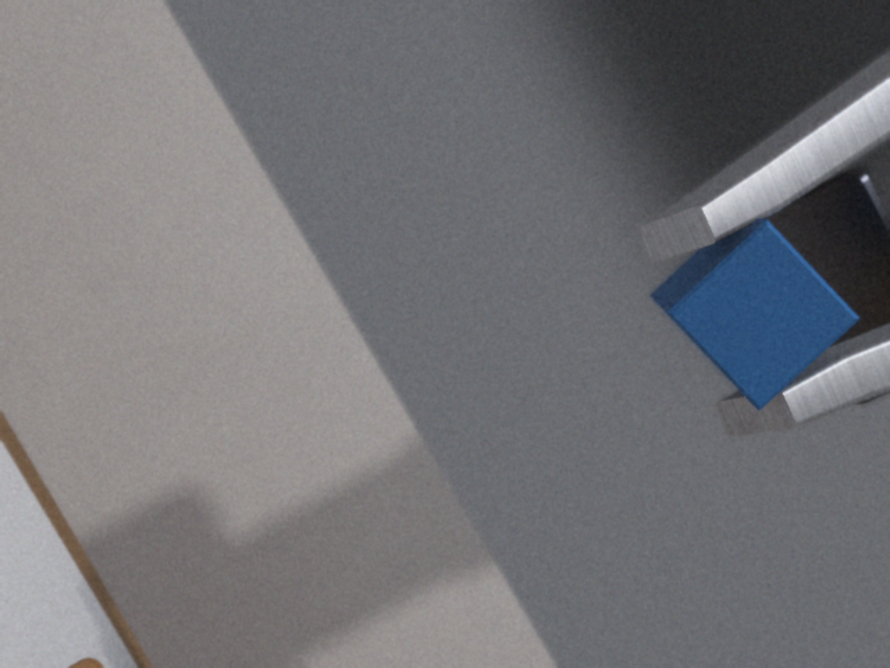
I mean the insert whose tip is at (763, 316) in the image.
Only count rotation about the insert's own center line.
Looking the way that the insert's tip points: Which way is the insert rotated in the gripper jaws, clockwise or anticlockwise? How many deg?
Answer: Clockwise, 19°
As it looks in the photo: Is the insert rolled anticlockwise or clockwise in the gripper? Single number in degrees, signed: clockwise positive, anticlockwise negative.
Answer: -19
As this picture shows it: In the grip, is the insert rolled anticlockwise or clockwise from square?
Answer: Anticlockwise
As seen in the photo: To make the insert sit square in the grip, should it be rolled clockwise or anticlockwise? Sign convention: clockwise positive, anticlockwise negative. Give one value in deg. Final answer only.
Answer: 19
